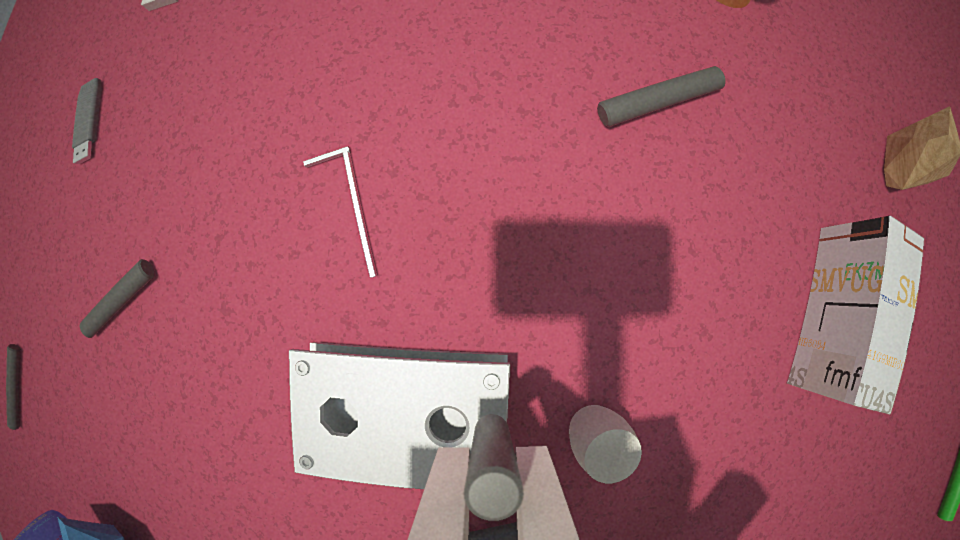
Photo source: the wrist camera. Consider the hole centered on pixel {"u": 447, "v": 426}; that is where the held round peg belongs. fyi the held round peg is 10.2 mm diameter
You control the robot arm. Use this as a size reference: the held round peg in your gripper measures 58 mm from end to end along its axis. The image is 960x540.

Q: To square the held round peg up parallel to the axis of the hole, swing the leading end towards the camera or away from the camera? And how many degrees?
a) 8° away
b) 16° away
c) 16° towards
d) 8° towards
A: d
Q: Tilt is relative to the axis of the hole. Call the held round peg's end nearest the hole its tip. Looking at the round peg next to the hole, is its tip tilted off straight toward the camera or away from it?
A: Its tip is tilted off away from the camera.
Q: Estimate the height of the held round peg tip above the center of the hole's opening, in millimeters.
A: 9.0
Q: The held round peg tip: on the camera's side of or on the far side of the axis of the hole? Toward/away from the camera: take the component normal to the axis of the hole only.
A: Camera's side
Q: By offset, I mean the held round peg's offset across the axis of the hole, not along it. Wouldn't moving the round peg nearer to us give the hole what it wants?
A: No
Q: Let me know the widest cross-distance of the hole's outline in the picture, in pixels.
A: 38
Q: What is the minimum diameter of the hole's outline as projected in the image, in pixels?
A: 35
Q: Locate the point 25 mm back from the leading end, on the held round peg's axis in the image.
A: [492, 450]
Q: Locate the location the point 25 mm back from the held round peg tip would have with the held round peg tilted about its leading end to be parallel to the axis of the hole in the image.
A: [491, 462]
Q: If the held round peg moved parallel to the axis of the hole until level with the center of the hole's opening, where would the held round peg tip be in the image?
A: [491, 421]
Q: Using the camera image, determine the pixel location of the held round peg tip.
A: [491, 430]
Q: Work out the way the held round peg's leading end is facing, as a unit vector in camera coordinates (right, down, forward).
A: [0.02, 0.17, 0.99]
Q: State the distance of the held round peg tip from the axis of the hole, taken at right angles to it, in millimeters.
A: 14.4
